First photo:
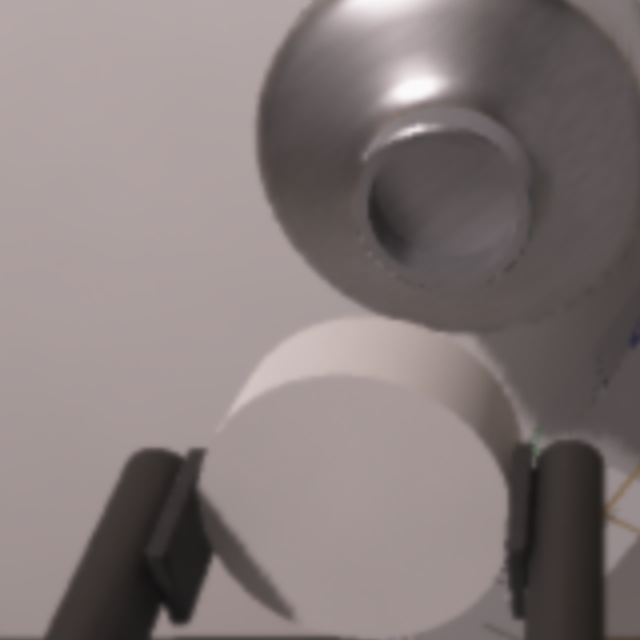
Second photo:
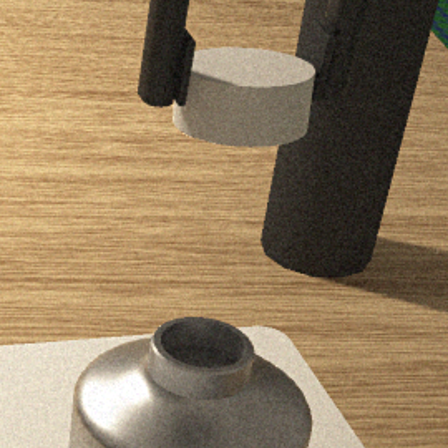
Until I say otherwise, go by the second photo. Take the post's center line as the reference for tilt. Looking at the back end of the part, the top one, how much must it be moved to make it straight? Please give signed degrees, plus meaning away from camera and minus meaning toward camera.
-4°
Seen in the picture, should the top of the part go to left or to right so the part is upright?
right
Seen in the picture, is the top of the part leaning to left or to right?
left
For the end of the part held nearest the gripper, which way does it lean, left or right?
left
